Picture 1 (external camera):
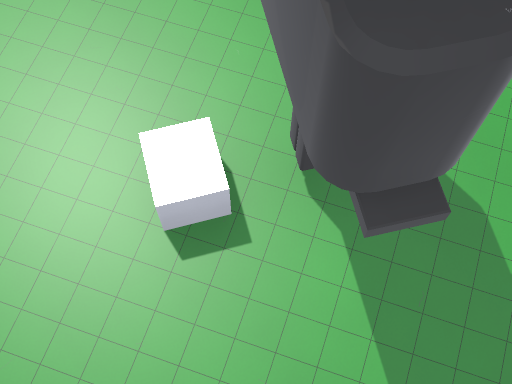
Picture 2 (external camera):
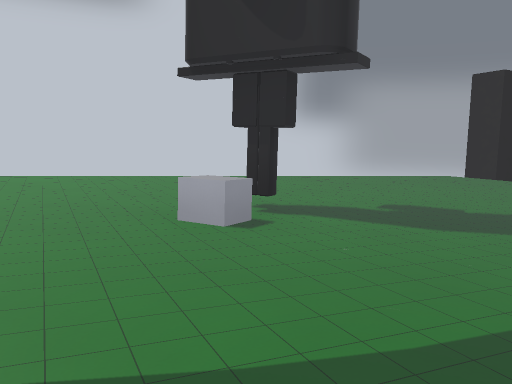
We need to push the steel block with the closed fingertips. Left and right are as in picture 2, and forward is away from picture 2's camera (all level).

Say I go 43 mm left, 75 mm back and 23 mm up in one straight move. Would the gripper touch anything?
Yes.
